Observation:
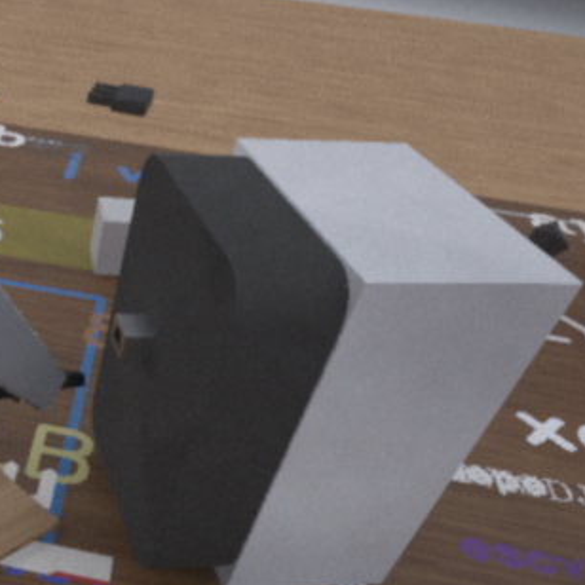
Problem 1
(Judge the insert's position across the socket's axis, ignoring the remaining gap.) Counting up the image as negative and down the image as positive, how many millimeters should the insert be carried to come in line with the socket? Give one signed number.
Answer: -10.4 mm

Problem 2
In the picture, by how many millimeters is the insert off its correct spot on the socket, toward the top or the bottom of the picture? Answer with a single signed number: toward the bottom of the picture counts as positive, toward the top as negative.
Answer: +10.4 mm

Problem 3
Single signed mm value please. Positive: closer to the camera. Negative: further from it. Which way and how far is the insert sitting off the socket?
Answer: -4.9

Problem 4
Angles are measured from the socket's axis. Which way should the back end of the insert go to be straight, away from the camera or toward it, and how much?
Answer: Away from the camera, 29 degrees.

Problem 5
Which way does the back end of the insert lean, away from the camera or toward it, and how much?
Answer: Toward the camera, 29 degrees.

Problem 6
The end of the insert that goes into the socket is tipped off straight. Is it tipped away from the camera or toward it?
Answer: away
